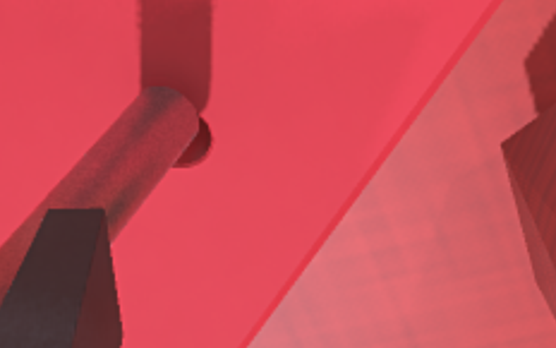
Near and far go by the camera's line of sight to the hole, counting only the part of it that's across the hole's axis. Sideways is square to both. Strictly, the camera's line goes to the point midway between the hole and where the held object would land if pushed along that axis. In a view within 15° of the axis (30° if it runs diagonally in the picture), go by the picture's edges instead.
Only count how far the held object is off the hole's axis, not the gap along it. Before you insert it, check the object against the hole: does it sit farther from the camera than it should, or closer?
Closer
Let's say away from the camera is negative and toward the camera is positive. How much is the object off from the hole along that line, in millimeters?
+3.7 mm
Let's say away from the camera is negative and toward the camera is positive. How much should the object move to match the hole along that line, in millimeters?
-3.7 mm
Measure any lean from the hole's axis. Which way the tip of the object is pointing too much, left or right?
It points too much to the right.
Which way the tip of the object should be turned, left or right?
It should be turned to the left.
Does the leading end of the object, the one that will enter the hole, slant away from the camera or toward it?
toward
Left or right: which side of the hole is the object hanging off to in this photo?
left
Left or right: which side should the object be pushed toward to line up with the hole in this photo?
right
